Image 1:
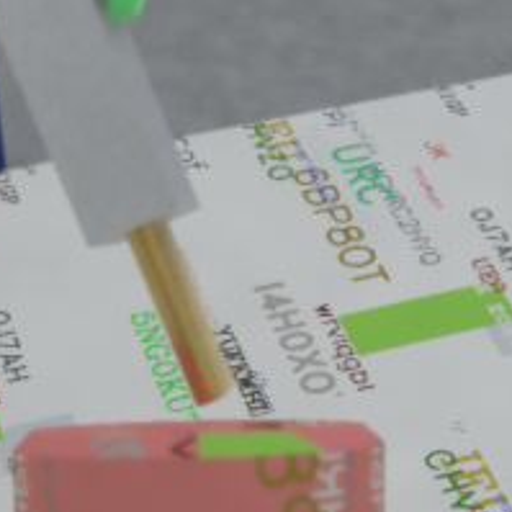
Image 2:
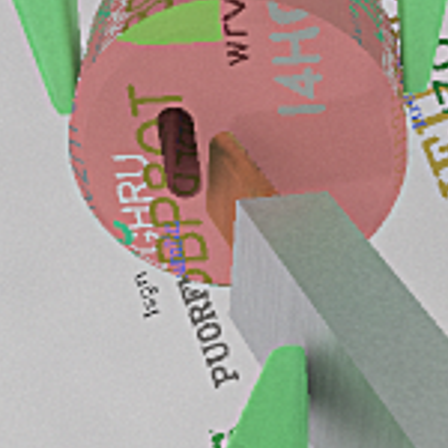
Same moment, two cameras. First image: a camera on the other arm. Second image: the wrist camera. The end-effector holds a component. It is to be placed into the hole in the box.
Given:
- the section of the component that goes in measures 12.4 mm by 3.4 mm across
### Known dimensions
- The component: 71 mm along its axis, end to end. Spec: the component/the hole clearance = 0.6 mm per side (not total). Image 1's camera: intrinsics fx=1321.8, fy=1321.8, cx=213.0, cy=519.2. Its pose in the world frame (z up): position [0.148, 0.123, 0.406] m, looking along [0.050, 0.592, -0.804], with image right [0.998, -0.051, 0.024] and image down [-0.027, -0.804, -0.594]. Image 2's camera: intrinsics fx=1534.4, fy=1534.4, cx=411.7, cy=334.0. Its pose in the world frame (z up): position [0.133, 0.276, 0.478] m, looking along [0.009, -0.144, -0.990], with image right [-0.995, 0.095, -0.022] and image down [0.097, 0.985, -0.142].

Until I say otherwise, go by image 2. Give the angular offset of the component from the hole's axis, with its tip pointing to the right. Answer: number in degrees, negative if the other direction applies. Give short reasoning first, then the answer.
Tip at (220, 174)
50 mm back along its center line: (378, 393)
If it were straight, that would be at (198, 447)
The difference has a component of 173.1 px to the right
At about 10.0 px/mm, that's 173.1 / 10.0 = 17.3 mm
Its back end leans asin(17.3 / 50) = 20° that way, so its tip points to the left
=> -20
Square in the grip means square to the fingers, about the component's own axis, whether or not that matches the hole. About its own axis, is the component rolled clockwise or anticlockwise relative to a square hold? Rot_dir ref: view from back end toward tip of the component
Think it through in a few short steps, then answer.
Across its tip, its midline runs from (207, 175) to (232, 173)
Square in the fingers, that would run from (207, 178) to (232, 171)
So it's rolled about 10° clockwise
=> clockwise
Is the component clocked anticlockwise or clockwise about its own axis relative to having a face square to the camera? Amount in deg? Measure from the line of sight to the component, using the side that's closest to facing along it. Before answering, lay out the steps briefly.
Across its tip, its midline runs from (207, 175) to (232, 173)
Square to the camera, that would run from (209, 182) to (230, 167)
So it's rolled about 35° clockwise
=> clockwise, 35°
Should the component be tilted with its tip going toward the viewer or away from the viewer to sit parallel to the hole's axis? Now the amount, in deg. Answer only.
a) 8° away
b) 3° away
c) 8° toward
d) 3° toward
c
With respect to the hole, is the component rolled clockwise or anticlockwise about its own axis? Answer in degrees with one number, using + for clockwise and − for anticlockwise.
11
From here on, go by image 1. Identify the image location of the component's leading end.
(216, 396)
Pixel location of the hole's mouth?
(261, 425)
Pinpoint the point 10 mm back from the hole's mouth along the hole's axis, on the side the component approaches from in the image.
(260, 338)
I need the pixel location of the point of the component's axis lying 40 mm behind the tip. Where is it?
(79, 64)
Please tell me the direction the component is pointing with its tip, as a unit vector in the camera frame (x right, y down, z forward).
[0.38, 0.91, 0.16]
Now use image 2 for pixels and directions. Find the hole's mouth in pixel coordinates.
(179, 153)
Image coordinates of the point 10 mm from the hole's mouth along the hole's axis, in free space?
(174, 197)
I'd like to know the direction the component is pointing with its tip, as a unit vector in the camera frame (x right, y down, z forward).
[-0.41, -0.52, 0.75]
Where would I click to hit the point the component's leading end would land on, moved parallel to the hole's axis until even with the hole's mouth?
(221, 159)
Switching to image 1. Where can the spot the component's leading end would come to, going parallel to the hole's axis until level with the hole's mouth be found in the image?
(217, 426)
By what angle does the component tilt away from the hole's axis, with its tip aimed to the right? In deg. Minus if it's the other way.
21
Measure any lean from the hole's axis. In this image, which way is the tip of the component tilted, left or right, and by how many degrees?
Right, 21 degrees
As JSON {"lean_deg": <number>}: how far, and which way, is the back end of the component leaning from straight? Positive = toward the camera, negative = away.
{"lean_deg": 4}
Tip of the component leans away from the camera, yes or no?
Yes
